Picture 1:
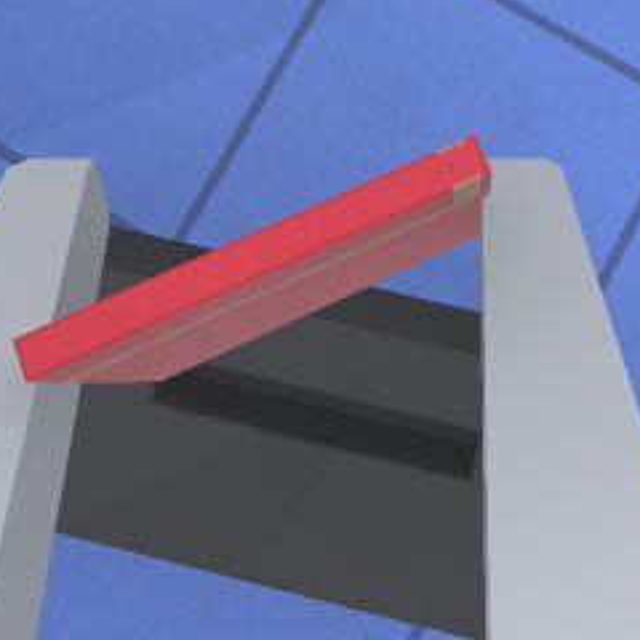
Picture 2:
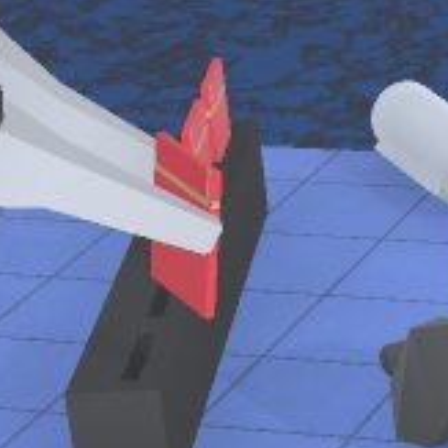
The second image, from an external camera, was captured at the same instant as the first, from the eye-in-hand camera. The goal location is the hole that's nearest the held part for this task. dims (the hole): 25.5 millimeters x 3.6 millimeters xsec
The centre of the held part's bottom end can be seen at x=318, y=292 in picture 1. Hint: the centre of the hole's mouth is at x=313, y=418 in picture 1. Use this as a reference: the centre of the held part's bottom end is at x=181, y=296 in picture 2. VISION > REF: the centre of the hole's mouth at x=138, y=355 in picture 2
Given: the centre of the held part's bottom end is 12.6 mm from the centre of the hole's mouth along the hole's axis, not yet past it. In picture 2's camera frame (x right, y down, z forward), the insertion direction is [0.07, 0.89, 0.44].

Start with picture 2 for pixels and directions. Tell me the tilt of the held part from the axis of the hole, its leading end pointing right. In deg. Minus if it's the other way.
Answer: -9
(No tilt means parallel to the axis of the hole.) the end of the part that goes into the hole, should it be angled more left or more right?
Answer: right
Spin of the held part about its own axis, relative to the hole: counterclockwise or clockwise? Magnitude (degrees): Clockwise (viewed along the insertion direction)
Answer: 36° counterclockwise
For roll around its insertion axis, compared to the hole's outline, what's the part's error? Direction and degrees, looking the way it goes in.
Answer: Counterclockwise 36°
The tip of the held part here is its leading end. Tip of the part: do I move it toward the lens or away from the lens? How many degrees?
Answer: Toward the lens, 3°
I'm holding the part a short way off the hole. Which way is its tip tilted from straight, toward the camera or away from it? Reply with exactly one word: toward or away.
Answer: away
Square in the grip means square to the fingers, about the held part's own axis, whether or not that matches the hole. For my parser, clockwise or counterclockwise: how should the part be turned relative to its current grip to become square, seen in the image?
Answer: clockwise
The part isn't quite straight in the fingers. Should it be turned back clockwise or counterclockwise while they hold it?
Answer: It should be turned back clockwise, 24 degrees.
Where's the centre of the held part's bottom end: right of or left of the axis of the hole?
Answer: Right
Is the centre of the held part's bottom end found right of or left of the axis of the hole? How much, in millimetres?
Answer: 10.7 mm right
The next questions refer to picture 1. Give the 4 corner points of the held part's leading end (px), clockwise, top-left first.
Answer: x=150, y=351, x=468, y=207, x=480, y=235, x=160, y=381
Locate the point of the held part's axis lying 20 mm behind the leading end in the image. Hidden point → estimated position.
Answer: x=285, y=272
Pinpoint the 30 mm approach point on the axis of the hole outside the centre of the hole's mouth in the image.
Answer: x=234, y=527
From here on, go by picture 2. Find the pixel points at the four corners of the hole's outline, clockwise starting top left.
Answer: x=139, y=332, x=155, y=331, x=137, y=379, x=120, y=380
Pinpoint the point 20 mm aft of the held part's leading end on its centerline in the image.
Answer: x=185, y=207
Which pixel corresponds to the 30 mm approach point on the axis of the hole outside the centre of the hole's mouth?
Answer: x=118, y=221
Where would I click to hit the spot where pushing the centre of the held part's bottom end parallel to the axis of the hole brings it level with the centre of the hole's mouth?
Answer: x=189, y=352
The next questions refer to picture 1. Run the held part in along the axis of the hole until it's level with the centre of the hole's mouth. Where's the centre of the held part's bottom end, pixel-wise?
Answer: x=341, y=274
